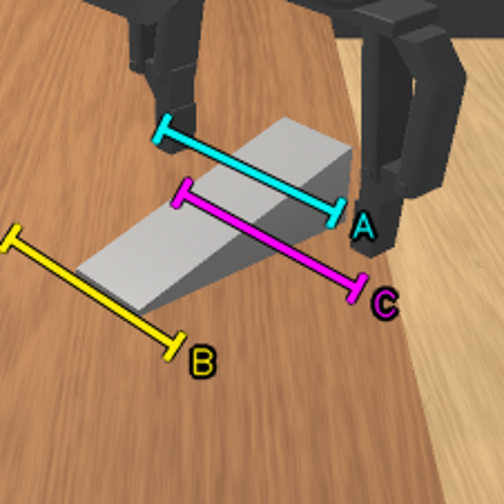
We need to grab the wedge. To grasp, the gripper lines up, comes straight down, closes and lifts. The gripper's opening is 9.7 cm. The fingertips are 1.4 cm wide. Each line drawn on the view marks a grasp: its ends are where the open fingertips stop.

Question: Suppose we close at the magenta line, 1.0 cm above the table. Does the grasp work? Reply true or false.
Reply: true
